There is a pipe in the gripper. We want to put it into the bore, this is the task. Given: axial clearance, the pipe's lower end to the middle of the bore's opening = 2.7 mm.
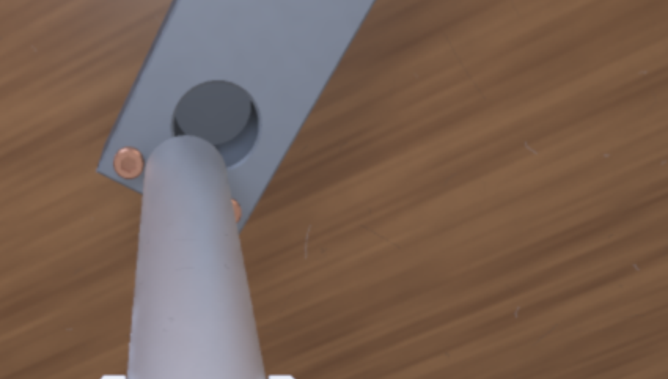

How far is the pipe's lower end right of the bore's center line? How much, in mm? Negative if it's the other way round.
-7

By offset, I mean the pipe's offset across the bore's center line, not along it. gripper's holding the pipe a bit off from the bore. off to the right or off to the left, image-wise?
to the left

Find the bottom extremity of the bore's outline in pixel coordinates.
x=215, y=169

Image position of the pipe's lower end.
x=185, y=176

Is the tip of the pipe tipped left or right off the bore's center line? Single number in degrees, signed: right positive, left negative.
0

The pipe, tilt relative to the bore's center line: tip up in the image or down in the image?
up

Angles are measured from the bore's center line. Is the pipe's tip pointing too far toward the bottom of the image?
No

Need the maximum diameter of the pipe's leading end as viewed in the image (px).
82

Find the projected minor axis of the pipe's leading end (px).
80

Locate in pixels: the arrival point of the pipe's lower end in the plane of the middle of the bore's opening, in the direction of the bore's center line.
x=185, y=173

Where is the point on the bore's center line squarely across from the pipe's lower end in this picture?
x=216, y=130

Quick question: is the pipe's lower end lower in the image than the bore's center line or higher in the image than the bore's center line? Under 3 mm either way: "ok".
lower

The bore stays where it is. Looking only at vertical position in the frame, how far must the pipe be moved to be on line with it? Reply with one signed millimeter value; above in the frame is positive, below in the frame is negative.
+10 mm

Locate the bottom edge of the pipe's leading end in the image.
x=185, y=215

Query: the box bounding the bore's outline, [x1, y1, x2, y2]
[173, 83, 258, 169]

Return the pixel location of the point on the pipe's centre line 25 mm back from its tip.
x=187, y=218
